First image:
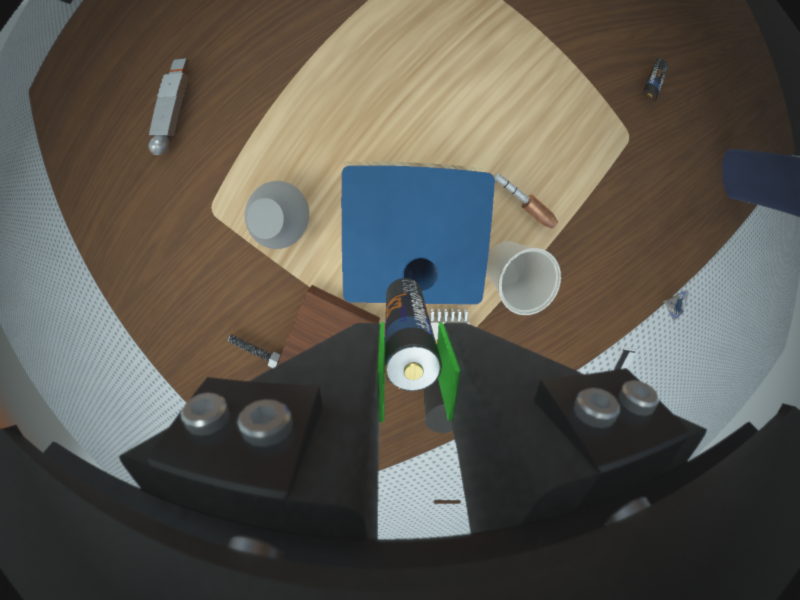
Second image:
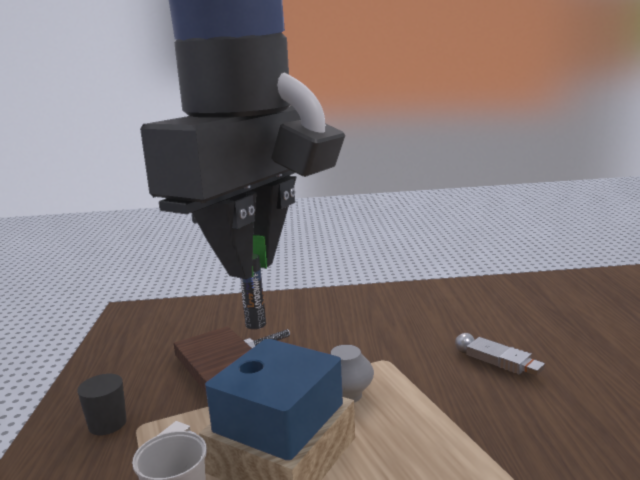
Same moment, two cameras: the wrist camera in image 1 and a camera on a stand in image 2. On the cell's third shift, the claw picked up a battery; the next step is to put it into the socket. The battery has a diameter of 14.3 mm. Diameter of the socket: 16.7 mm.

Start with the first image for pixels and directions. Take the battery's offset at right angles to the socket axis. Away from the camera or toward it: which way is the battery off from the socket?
toward
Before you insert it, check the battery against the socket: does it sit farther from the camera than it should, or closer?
Closer
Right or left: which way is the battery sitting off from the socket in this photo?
left
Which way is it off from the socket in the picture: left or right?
Left
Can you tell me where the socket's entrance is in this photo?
x=421, y=275
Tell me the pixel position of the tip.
x=404, y=294
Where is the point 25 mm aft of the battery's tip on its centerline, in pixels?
x=407, y=323
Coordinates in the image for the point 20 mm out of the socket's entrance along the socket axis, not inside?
x=425, y=289
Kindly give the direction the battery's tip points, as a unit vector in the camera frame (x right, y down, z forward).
[-0.03, -0.38, 0.92]
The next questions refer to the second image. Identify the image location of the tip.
x=256, y=325
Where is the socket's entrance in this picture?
x=251, y=366
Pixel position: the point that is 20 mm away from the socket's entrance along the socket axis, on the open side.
x=248, y=340
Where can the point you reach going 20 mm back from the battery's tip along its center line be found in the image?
x=253, y=298
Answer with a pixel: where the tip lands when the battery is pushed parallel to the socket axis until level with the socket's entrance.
x=259, y=359
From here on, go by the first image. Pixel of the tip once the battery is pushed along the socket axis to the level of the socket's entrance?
x=401, y=274
